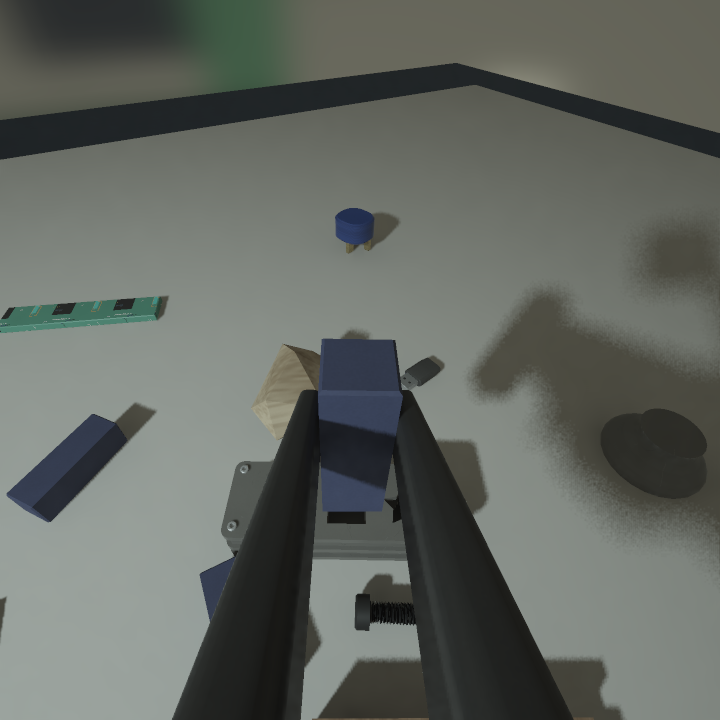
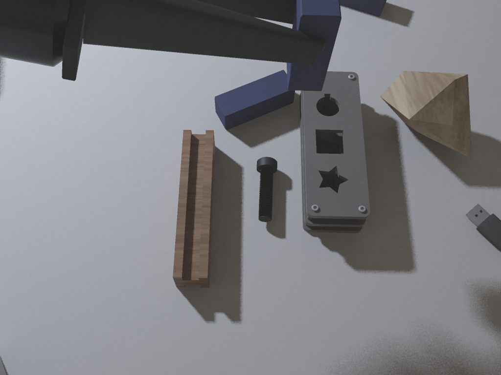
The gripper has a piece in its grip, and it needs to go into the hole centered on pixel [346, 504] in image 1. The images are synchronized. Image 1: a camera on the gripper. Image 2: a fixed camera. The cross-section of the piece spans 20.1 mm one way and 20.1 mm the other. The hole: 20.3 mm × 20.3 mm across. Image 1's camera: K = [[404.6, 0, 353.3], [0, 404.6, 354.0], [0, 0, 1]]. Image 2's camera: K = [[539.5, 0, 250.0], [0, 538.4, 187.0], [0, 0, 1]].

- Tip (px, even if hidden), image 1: (351, 485)
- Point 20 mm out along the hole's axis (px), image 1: (347, 487)
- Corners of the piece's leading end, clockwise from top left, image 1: (327, 462), (376, 462), (379, 510), (325, 510)
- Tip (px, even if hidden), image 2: (303, 77)
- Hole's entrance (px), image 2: (330, 141)
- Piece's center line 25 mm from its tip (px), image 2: (309, 50)
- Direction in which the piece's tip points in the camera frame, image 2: [-0.04, 0.43, 0.90]
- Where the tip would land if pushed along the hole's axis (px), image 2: (293, 143)
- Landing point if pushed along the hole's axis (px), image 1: (349, 557)
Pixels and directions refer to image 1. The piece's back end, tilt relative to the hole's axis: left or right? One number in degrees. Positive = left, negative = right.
-0.9
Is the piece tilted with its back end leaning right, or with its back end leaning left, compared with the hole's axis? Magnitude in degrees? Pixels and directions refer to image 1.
0.9 degrees right
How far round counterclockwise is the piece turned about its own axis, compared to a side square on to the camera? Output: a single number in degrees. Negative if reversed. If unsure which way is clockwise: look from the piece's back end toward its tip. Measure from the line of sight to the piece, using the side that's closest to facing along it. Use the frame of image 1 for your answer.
4.0
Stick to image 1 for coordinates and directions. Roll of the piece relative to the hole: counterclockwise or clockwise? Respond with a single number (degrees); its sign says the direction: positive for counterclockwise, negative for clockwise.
1.4
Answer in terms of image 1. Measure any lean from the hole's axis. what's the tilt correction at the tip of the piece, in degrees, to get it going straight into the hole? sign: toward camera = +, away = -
-1.8°
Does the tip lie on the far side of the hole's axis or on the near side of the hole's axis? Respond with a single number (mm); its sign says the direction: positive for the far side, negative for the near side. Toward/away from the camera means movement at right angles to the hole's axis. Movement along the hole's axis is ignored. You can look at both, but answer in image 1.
-27
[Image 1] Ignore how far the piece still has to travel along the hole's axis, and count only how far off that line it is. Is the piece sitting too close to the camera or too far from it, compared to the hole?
Too close
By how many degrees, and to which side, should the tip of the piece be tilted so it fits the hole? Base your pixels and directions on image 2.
1.9° to the right
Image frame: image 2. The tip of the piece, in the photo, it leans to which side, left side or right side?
left
